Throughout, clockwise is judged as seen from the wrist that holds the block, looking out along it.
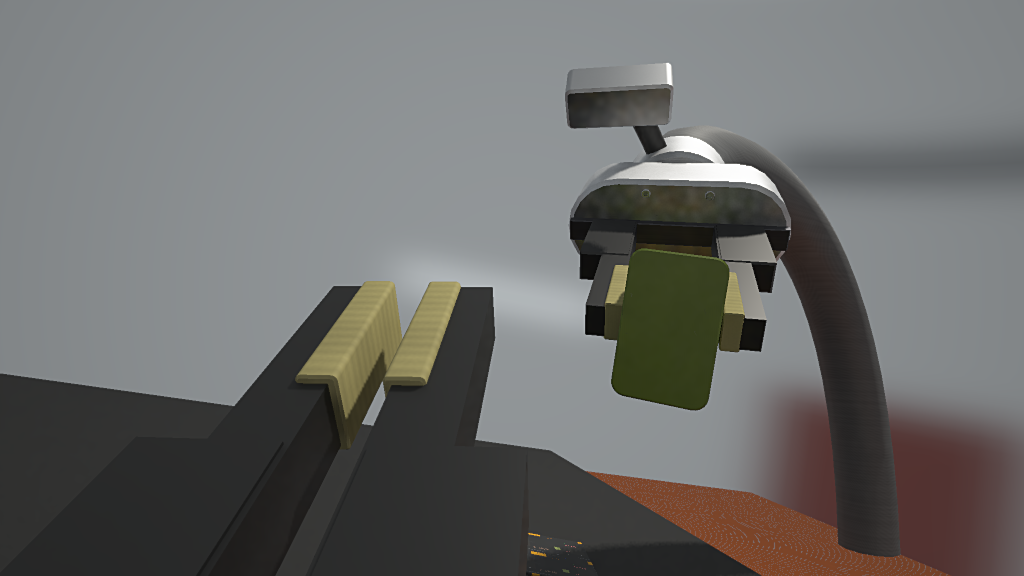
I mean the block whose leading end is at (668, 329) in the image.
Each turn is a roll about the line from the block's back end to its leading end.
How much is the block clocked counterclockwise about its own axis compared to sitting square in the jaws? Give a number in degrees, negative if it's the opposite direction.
4
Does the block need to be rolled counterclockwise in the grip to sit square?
No
